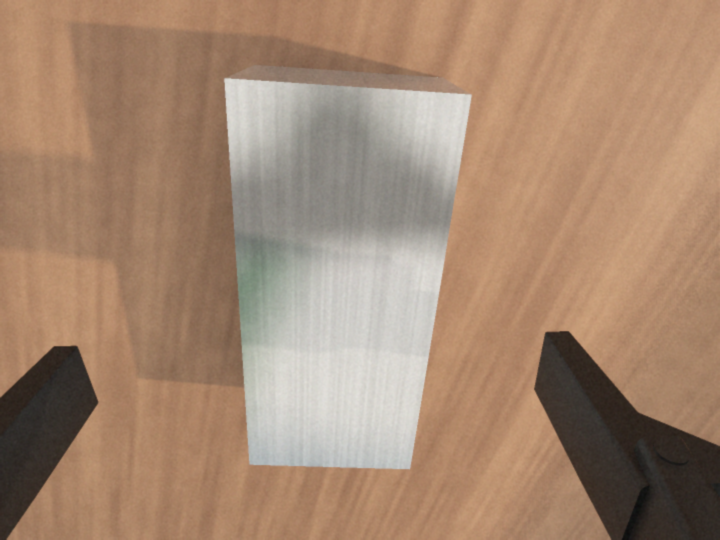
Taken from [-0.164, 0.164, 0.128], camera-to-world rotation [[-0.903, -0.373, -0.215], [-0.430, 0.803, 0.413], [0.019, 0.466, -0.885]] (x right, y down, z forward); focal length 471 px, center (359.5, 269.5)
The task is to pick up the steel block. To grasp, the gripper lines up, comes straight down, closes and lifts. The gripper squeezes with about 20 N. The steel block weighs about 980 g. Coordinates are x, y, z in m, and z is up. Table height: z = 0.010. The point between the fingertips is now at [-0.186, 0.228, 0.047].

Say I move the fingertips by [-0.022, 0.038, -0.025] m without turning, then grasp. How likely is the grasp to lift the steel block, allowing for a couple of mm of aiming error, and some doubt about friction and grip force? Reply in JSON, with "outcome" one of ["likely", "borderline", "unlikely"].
{"outcome": "borderline"}

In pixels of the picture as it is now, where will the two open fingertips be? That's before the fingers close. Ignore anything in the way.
[178, 432] and [498, 422]

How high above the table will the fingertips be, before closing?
0.012 m

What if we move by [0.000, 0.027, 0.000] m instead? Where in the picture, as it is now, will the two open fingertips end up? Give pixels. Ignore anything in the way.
[67, 455] and [473, 442]

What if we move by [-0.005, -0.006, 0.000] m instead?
[117, 364] and [573, 350]

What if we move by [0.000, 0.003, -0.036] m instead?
[147, 301] and [489, 291]

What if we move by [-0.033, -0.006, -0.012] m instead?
[250, 369] and [643, 357]

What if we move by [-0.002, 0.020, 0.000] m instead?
[79, 438] and [495, 425]

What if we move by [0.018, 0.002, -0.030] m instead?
[71, 285] and [439, 274]
